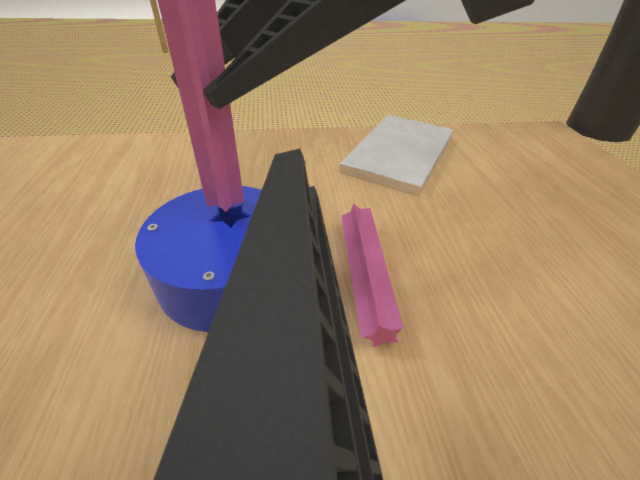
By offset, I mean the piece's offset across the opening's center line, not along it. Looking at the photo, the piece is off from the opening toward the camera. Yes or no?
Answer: No

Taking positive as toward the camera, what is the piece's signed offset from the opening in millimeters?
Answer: -5.8 mm

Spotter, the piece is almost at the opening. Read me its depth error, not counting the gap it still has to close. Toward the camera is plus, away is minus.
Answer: -5.8 mm

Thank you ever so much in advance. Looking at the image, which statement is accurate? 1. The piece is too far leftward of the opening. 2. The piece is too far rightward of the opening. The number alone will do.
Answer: 1
